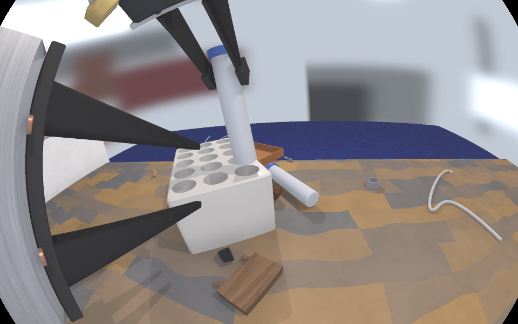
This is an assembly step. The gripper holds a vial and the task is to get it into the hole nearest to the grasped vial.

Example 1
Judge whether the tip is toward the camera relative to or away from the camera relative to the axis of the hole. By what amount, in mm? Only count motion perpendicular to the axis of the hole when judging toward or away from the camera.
Unclear from this view: somewhere between 8 mm toward and 5 mm away. A closer look or another angle would help.
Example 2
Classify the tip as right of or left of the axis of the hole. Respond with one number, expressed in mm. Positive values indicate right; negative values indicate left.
+1
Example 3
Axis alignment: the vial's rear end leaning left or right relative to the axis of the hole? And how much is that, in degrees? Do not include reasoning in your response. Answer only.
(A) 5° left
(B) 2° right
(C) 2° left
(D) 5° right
A
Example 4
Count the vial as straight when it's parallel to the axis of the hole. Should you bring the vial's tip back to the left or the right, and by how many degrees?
The left, 5°
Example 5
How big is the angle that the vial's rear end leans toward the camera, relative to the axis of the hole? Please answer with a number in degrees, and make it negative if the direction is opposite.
+1
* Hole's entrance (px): [246, 170]
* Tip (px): [245, 160]
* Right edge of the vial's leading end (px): [255, 158]
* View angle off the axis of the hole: 65°
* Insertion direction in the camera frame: [0.10, 0.92, 0.39]
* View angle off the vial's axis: 67°
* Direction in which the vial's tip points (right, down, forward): [0.18, 0.89, 0.41]
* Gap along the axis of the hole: 12 mm
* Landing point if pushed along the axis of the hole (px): [247, 169]
